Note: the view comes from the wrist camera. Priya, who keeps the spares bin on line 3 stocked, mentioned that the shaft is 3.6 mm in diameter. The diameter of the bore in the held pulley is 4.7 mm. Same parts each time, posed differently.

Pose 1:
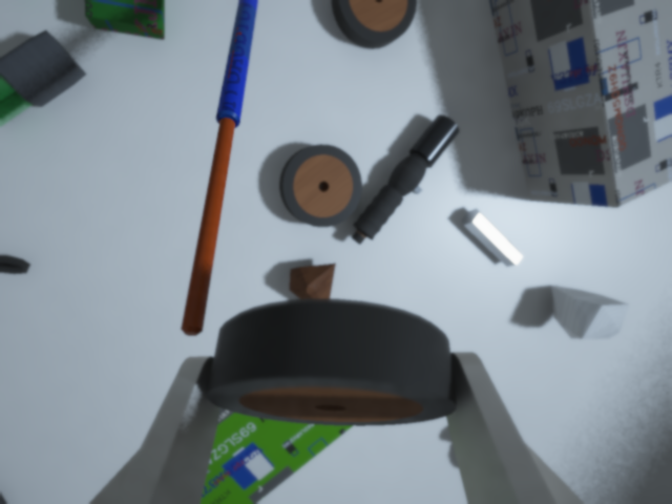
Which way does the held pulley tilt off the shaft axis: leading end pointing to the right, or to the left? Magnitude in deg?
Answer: right, 3°

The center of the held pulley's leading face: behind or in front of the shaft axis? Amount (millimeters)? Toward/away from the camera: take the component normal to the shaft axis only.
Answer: in front, 6.3 mm

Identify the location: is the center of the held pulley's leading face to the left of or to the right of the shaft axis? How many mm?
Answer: right, 23.1 mm
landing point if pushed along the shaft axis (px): (333, 327)
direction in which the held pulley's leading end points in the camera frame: [0.04, -0.86, 0.51]

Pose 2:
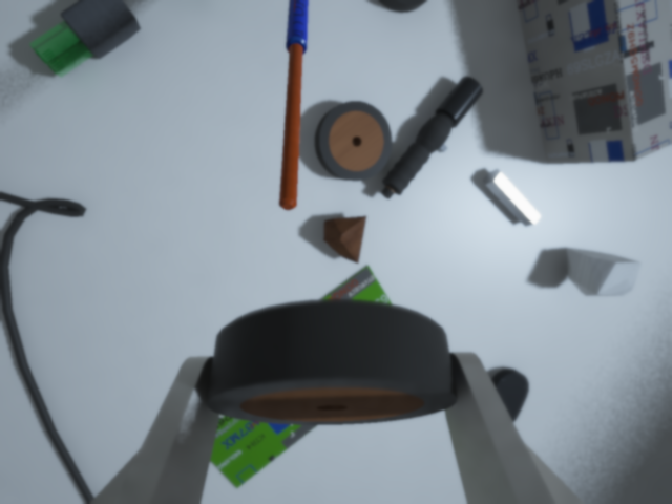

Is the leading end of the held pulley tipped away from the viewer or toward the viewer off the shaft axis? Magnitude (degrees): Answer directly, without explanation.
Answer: 0°

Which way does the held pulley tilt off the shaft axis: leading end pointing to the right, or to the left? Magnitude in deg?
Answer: 0°

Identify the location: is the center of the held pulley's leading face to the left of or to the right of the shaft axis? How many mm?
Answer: right, 8.2 mm
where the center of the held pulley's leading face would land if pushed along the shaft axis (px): (329, 208)
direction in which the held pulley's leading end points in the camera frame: [-0.02, -0.86, 0.51]

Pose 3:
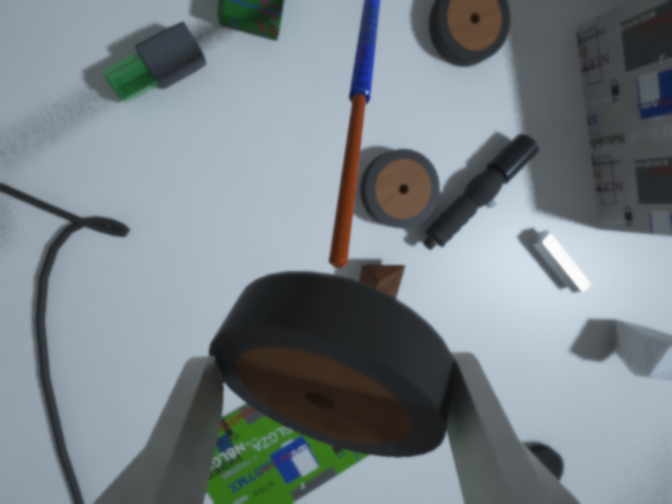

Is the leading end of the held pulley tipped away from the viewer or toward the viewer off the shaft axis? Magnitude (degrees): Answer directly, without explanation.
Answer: away, 7°

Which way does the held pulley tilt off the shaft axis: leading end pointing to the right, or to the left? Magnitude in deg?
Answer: right, 12°

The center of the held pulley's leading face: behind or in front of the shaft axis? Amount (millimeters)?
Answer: behind, 0.8 mm

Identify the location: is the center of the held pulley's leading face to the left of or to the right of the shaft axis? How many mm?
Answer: right, 2.2 mm
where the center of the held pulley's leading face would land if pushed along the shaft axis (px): (349, 269)
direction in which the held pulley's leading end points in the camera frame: [0.31, -0.69, 0.65]

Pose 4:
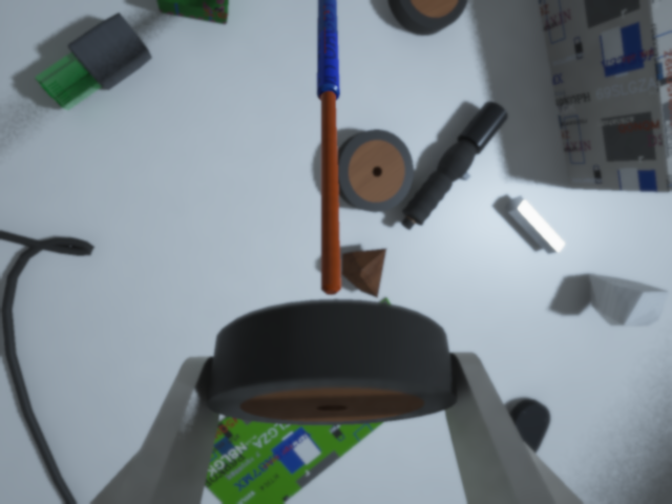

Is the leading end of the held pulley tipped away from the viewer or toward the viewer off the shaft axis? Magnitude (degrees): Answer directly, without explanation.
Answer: 0°

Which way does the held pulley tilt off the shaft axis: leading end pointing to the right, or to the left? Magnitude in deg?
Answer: 0°

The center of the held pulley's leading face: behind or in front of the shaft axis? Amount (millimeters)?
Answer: 0.0 mm

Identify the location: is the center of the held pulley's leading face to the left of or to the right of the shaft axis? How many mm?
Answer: 0.0 mm
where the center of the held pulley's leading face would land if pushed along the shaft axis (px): (331, 292)
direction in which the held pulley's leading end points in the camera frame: [-0.02, -0.86, 0.51]

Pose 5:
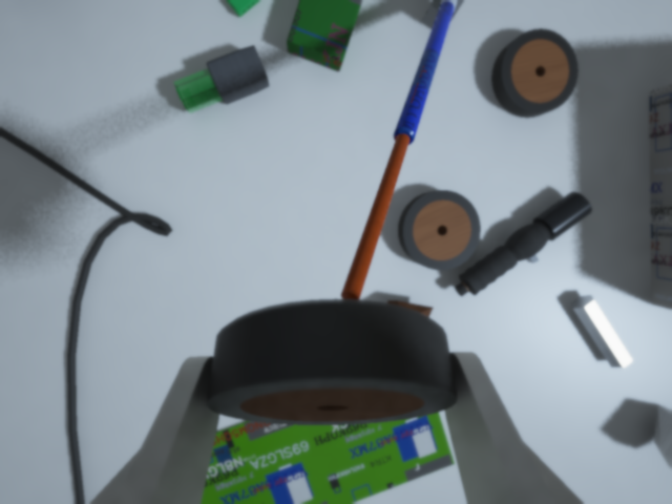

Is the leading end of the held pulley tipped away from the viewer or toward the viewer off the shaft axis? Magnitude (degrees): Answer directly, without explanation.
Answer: toward, 6°

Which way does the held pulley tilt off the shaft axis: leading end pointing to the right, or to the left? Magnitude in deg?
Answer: left, 19°

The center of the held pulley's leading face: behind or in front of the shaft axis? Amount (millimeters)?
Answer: in front, 2.5 mm

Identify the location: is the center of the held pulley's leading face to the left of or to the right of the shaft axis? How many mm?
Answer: left, 0.5 mm
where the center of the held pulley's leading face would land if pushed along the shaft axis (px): (348, 293)
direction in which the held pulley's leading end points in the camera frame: [-0.02, -0.86, 0.51]

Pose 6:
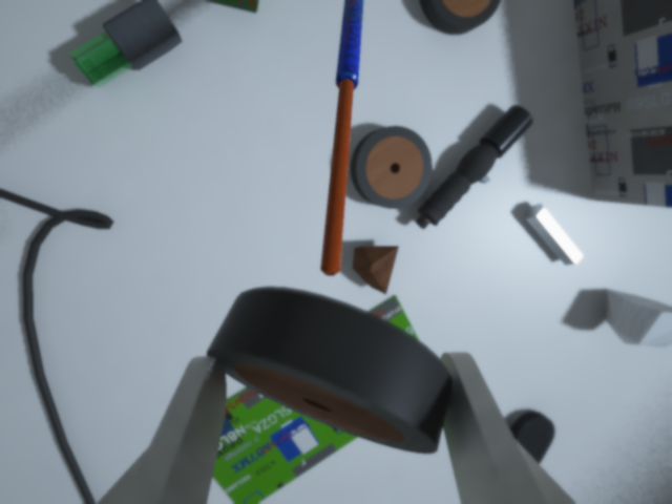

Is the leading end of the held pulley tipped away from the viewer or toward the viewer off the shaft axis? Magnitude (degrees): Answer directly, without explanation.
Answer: toward, 1°

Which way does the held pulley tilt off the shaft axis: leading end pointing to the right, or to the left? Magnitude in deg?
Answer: right, 17°

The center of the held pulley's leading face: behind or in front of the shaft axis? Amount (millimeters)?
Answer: behind, 0.7 mm

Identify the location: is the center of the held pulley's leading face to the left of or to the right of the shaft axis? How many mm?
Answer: right, 2.6 mm
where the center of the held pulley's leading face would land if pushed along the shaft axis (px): (344, 276)
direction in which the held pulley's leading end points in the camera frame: [0.36, -0.80, 0.48]

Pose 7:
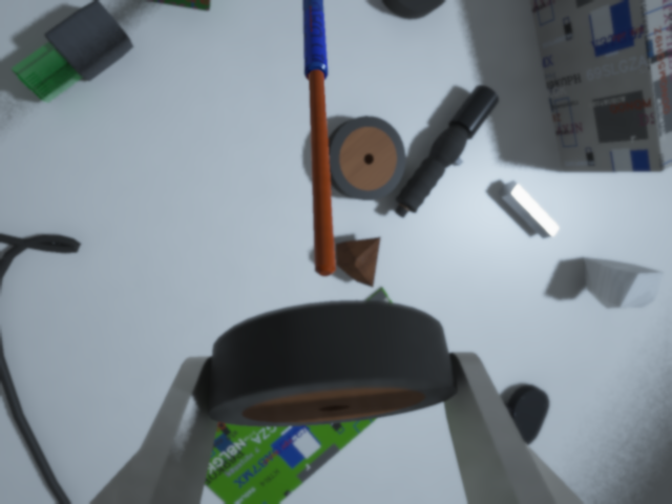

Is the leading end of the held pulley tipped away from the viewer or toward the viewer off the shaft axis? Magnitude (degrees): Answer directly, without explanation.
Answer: 0°

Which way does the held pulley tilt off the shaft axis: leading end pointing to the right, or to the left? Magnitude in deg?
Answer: left, 2°

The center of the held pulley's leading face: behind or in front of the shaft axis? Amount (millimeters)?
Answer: behind, 3.9 mm

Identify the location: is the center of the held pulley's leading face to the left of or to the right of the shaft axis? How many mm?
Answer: right, 0.1 mm
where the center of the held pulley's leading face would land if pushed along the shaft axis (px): (326, 284)
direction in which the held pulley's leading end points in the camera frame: [-0.09, -0.86, 0.50]

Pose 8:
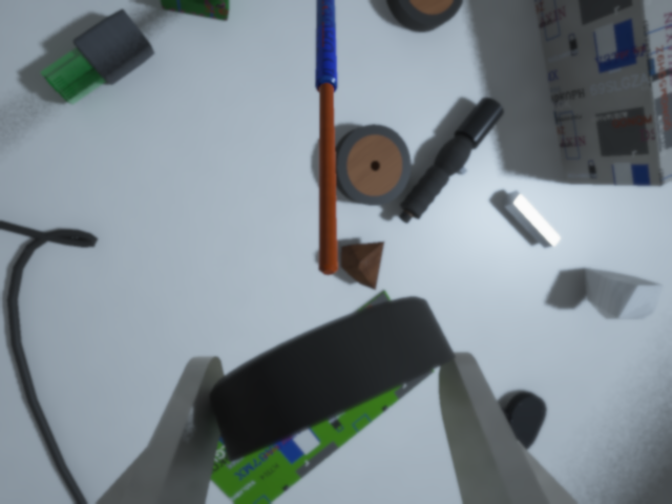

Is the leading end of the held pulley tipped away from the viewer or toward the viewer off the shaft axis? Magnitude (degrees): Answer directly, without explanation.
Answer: toward, 10°

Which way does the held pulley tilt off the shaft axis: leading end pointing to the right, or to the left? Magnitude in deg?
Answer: left, 23°

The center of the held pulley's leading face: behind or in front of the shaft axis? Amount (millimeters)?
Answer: in front, 1.7 mm

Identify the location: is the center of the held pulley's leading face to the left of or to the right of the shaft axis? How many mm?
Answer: left, 1.2 mm
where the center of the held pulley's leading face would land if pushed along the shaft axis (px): (321, 268)
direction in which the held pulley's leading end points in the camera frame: [-0.40, -0.86, 0.32]
